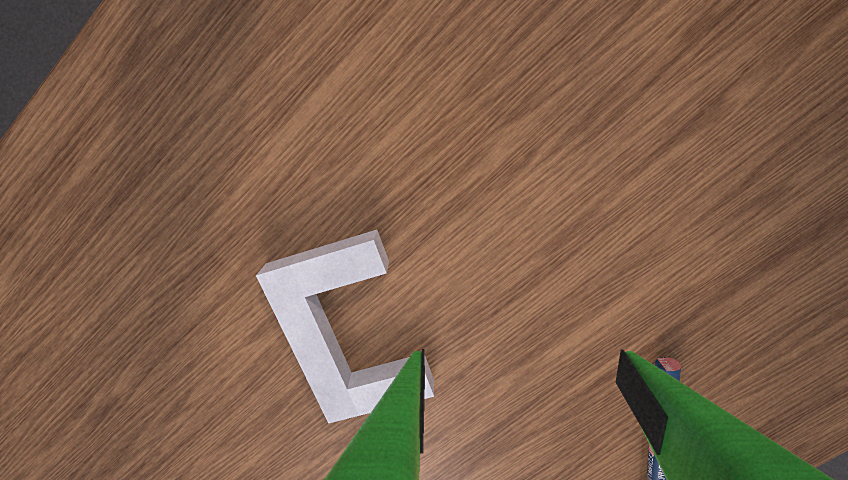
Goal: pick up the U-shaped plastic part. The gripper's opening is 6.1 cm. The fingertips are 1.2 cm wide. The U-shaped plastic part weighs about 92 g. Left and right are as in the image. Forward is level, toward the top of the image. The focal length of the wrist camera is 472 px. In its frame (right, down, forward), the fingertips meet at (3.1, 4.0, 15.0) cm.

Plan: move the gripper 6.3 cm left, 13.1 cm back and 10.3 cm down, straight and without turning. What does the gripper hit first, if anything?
Nothing

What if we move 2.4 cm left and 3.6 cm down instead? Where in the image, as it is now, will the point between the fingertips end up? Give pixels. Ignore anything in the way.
(443, 310)

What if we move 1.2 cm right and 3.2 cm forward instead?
(571, 272)

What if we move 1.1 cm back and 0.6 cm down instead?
(515, 381)

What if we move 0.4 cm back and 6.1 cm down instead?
(495, 289)

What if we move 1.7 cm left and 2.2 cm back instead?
(464, 421)

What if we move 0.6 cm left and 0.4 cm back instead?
(500, 377)

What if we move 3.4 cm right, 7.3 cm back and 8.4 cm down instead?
(547, 387)
